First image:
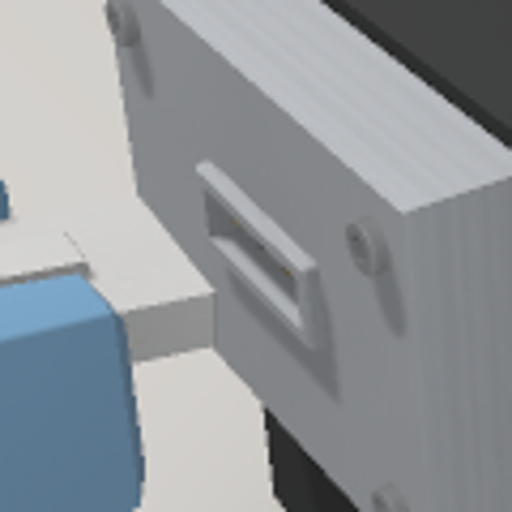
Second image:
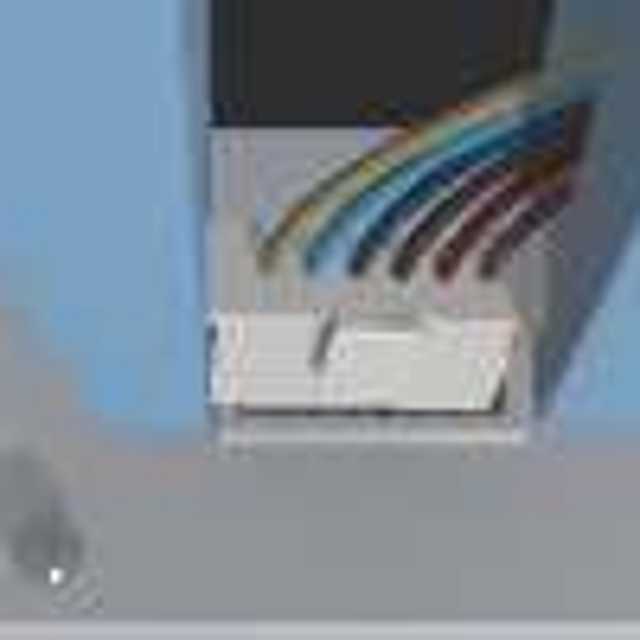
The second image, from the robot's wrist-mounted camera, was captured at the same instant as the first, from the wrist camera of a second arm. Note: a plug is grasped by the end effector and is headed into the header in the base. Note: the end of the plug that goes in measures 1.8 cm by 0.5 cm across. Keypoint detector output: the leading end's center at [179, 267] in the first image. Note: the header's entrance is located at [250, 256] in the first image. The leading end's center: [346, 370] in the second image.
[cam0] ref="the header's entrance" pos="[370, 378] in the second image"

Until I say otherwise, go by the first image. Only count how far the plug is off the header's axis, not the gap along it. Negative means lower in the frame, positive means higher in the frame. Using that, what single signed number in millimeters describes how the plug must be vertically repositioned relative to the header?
-1.1 mm
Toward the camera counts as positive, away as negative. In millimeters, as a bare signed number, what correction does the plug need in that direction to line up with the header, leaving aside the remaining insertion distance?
-3.0
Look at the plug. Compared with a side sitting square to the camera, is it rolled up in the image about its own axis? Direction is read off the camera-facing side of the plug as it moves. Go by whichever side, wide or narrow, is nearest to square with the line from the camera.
no
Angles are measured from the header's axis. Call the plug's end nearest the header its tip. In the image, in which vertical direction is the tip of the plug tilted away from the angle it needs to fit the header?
Down
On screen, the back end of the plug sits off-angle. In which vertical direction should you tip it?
Down
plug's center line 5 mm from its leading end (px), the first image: [121, 279]
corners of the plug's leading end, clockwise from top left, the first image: [140, 194], [218, 291], [219, 345], [142, 245]
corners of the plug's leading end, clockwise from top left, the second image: [207, 329], [484, 335], [484, 411], [207, 405]
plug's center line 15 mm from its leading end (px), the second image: [371, 292]
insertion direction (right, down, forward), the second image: [0.00, 0.19, 0.98]
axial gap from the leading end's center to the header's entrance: 7.2 mm
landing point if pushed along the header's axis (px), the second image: [342, 413]
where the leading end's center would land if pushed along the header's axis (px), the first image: [257, 241]
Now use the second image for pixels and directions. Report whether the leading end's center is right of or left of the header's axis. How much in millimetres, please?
left, 1.6 mm
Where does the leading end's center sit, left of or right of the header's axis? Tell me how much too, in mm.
left, 1.6 mm
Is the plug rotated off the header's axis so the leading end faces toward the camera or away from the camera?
away
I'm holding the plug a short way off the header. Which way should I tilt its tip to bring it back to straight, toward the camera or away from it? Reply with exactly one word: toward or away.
toward
